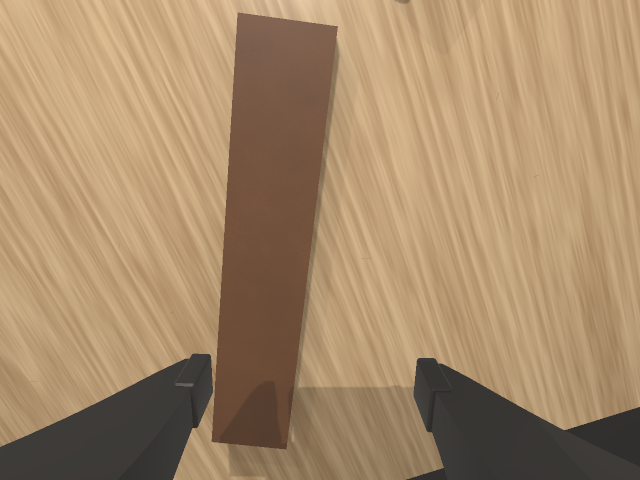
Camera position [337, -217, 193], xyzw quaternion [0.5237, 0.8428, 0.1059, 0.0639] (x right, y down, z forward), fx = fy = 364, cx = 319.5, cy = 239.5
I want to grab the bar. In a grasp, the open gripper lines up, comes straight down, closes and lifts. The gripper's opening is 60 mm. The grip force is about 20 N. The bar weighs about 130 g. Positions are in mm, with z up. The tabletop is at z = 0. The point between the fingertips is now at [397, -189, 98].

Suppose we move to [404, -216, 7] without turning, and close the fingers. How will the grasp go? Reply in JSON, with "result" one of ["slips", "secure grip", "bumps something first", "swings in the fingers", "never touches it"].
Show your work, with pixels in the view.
Open fingertips: [207, 262] and [319, 264]
Their height above the table: 7 mm
Way in: clear.
The fingers overlap it by 7 mm from their tips.
Width at the pads: 44 mm
Once gripped, the pads press on it about 5° from head-on.
Weight: about 130 g
Center of mass: [267, 259], 2 mm horizontally from the middle of where it's gripped
The pads can hold that.
Answer: {"result": "secure grip"}

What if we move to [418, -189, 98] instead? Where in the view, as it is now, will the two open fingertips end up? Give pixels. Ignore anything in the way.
[185, 428] and [379, 432]

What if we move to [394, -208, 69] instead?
[188, 300] and [351, 303]

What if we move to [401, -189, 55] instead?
[238, 317] and [383, 320]

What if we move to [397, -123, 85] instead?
[398, 423] and [567, 426]

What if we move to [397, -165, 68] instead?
[293, 350] and [448, 353]

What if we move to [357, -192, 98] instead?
[258, 254] and [478, 259]

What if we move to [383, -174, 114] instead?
[269, 390] and [507, 394]

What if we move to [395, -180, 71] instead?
[256, 334] and [417, 337]
